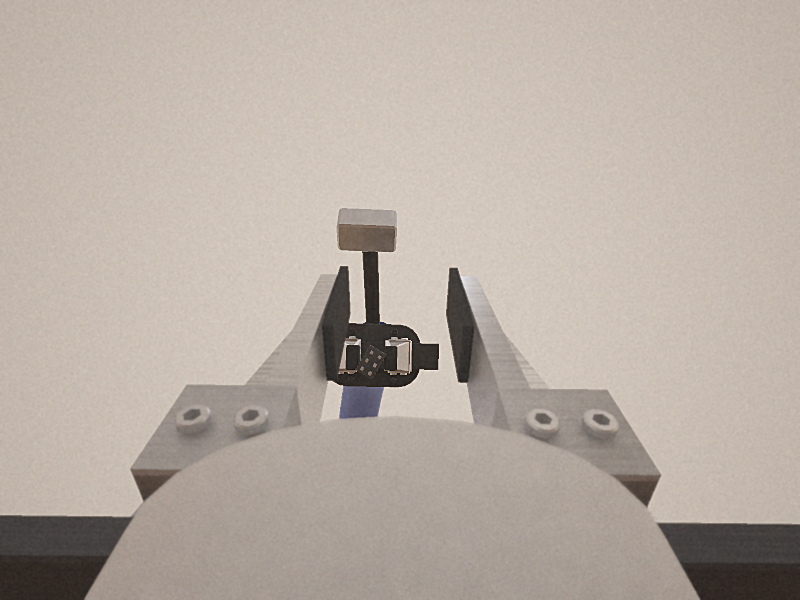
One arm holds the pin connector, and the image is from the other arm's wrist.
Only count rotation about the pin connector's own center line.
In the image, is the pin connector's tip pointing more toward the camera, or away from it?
Toward
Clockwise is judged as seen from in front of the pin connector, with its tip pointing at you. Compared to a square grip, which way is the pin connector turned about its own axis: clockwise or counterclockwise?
Clockwise
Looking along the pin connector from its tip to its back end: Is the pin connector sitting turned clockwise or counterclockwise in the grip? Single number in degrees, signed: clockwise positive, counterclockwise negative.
29
